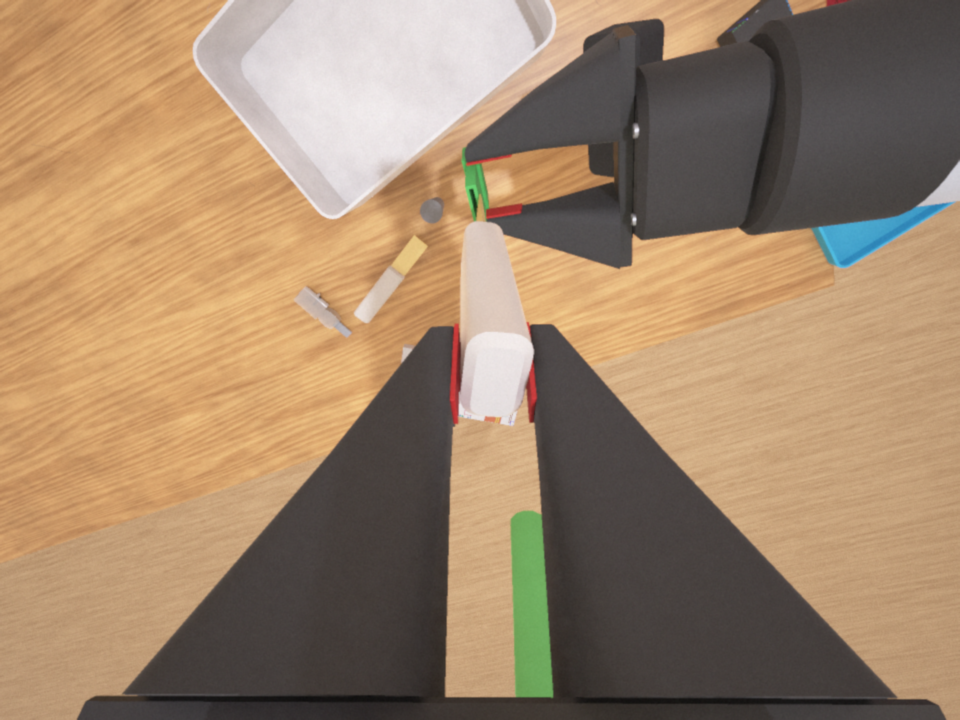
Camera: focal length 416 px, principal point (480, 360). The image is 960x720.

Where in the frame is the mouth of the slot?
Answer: (476, 210)

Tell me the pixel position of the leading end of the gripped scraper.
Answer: (477, 215)

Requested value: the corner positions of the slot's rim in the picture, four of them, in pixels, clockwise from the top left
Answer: (468, 189), (473, 188), (483, 230), (479, 231)

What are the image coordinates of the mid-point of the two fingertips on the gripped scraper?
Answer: (491, 335)

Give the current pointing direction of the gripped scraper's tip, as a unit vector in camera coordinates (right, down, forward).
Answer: [-0.04, -0.56, 0.83]

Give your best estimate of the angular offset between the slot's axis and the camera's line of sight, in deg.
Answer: 24°

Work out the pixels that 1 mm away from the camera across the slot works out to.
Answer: 2.3

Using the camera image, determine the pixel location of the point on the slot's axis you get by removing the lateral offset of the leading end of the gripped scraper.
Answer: (476, 212)

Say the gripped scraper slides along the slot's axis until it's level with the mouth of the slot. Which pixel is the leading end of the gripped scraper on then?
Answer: (477, 214)

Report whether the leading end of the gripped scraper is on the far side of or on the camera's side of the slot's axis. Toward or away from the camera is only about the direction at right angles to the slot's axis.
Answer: Far side

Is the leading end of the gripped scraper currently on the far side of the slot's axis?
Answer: Yes

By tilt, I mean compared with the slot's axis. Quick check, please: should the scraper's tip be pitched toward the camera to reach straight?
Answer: Yes

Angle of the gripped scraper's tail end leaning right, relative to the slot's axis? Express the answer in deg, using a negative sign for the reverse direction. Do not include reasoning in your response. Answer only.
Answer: 1

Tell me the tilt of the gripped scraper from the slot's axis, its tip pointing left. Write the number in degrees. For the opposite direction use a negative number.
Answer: 1

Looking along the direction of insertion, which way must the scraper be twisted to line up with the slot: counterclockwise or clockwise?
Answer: counterclockwise

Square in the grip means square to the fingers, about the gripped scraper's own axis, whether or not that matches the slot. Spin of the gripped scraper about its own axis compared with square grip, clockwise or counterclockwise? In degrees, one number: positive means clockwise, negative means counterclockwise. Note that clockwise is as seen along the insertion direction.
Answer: 9
